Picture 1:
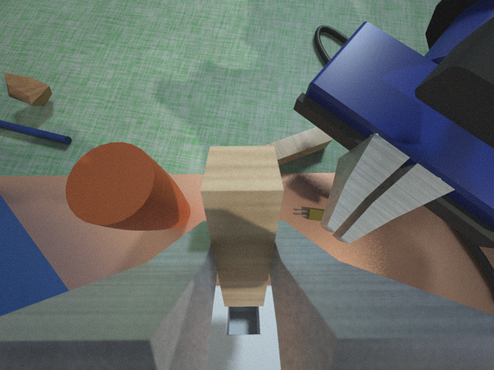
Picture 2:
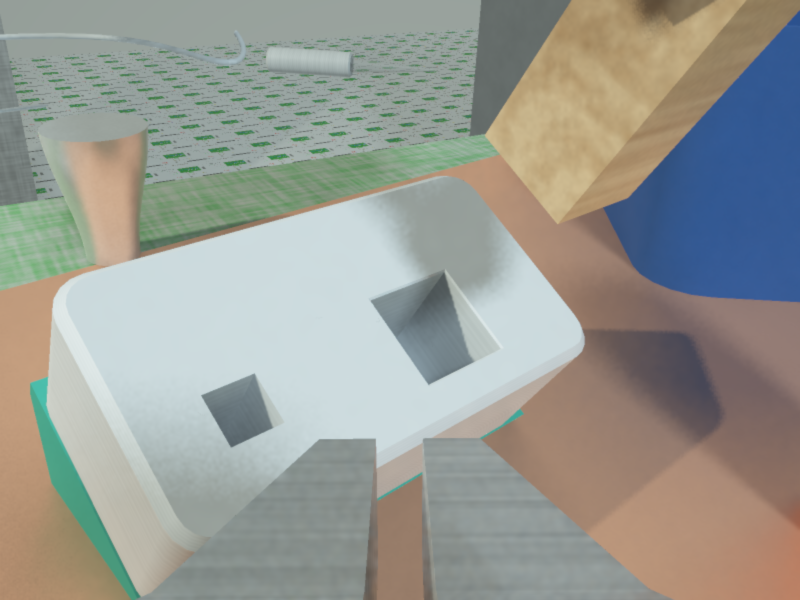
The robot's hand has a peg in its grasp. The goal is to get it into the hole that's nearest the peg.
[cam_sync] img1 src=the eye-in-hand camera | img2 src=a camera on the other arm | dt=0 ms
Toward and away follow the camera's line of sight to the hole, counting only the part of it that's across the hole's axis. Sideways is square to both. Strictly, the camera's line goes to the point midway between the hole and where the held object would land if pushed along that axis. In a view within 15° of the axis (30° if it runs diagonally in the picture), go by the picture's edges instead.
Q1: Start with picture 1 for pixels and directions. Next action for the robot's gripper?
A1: It's lined up and straight, so push it straight in.

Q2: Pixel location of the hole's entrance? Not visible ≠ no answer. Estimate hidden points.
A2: [243, 315]

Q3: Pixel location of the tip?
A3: [243, 286]

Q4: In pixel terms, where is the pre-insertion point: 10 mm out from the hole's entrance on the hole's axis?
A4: [243, 309]

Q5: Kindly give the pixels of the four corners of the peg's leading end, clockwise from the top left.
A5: [226, 268], [260, 268], [263, 306], [224, 306]

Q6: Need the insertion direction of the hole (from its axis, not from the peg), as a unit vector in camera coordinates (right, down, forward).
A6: [0.00, 0.74, 0.67]

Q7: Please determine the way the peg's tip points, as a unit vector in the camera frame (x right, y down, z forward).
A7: [0.01, 0.74, 0.67]

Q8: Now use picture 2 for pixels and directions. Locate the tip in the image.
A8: [557, 167]

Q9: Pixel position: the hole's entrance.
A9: [437, 324]

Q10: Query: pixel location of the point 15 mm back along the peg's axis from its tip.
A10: [623, 82]

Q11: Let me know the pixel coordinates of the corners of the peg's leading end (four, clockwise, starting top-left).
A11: [484, 135], [558, 118], [627, 197], [557, 224]

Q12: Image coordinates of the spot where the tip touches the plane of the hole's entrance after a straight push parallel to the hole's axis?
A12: [436, 325]

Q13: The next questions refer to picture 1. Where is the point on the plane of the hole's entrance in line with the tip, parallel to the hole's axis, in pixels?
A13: [243, 314]
